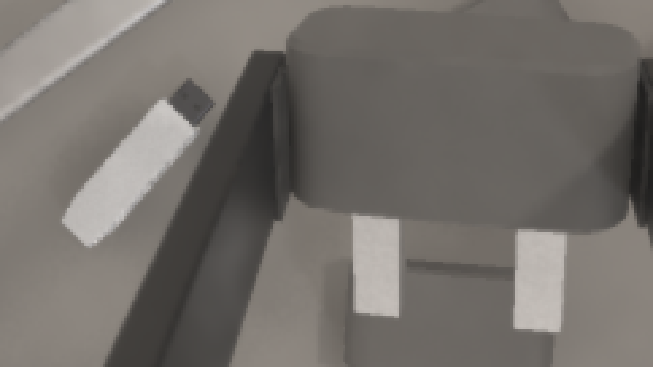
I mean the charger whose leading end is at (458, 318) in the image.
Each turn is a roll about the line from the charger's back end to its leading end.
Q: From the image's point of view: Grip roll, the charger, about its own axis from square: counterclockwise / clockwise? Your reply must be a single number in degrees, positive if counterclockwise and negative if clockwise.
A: -9
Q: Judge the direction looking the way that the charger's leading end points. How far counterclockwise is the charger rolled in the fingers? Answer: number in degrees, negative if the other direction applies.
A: -9
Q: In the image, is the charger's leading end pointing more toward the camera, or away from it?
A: away
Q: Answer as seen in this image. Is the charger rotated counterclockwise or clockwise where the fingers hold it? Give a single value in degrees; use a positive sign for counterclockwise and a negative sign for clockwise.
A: -9
